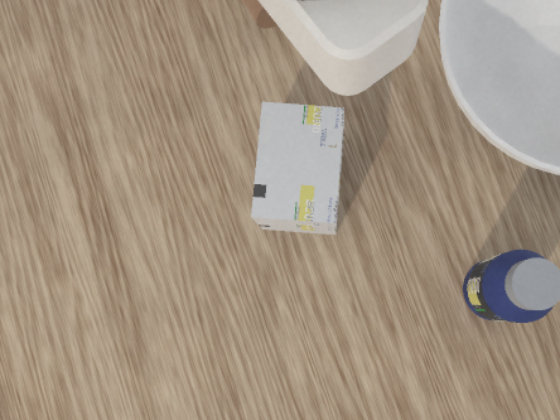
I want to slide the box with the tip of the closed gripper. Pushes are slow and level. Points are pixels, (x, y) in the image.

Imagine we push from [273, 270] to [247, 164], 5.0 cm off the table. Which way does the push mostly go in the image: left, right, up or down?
up

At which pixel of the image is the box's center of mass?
[301, 172]

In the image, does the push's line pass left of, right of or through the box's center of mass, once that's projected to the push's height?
Left of it

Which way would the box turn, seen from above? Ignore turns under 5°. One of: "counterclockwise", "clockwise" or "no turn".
clockwise
